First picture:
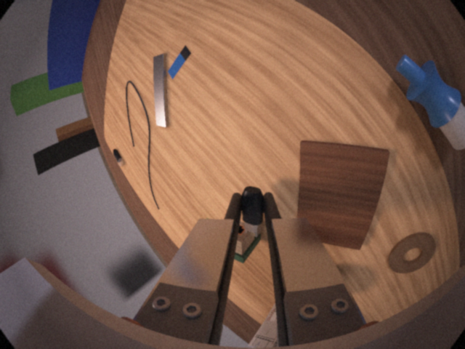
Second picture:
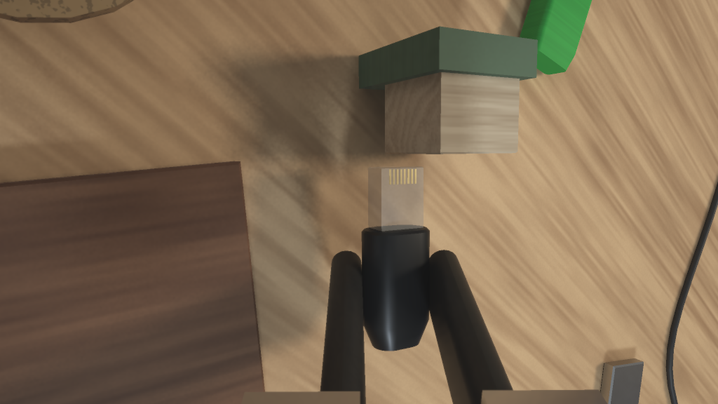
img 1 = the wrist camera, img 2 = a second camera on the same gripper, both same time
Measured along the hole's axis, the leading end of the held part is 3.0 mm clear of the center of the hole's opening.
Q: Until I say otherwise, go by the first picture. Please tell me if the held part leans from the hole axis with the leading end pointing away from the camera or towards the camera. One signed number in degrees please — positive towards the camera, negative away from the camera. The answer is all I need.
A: -1

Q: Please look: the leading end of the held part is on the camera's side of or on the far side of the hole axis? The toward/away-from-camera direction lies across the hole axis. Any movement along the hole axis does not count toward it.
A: Camera's side
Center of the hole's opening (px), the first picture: (236, 229)
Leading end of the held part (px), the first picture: (252, 232)
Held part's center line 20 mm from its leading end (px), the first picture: (252, 215)
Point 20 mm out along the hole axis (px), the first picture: (235, 212)
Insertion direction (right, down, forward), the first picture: [0.07, 0.90, 0.44]
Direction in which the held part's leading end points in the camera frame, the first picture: [0.07, 0.89, 0.45]
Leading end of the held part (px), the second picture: (395, 166)
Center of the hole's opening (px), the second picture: (448, 153)
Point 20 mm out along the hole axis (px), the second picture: (448, 231)
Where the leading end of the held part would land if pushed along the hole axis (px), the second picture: (395, 154)
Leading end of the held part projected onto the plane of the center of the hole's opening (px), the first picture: (252, 235)

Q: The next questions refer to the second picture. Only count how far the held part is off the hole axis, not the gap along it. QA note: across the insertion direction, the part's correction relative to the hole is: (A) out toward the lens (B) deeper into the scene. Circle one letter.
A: B

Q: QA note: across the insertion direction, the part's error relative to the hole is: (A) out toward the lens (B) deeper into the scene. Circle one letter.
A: A
